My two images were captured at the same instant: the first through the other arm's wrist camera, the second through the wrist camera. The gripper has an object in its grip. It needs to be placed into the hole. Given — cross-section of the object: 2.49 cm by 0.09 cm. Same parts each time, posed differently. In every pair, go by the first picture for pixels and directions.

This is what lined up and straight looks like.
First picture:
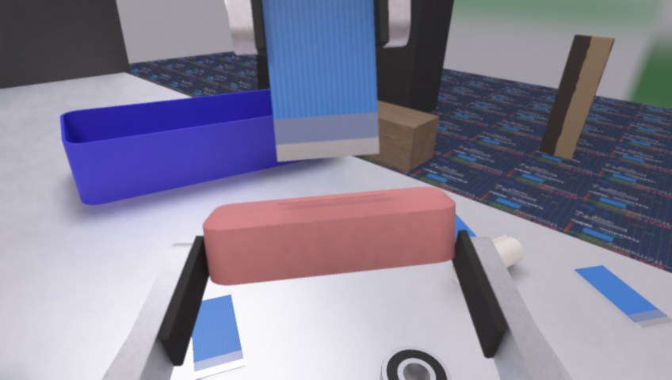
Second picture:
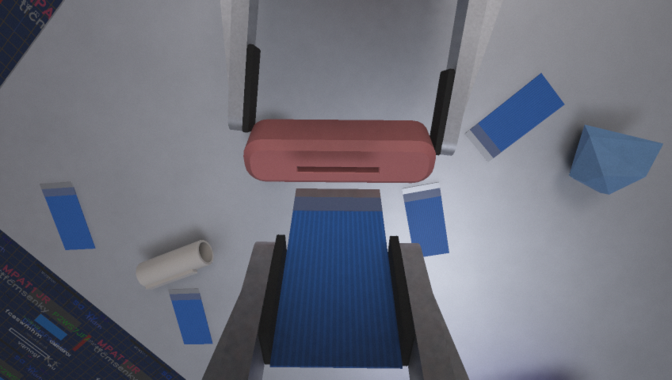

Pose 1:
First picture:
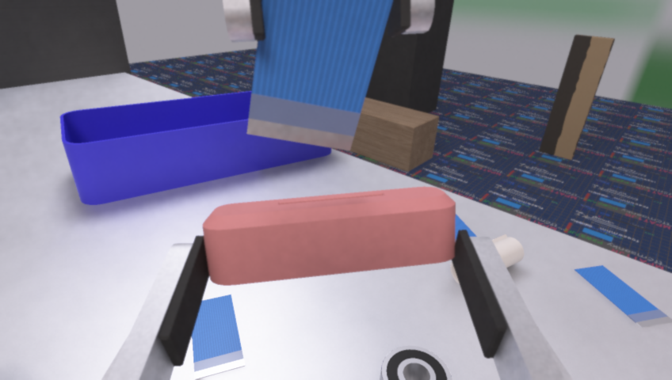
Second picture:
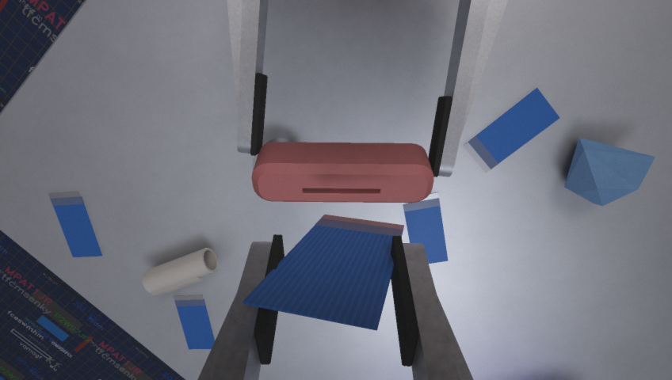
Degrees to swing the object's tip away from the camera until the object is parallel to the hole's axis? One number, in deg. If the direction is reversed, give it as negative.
-23
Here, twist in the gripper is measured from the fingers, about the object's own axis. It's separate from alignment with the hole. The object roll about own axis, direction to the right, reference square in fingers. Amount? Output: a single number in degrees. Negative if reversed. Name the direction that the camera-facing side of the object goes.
-3
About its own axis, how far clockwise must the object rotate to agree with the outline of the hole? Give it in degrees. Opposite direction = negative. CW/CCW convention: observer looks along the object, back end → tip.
0
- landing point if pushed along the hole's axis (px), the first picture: (304, 200)
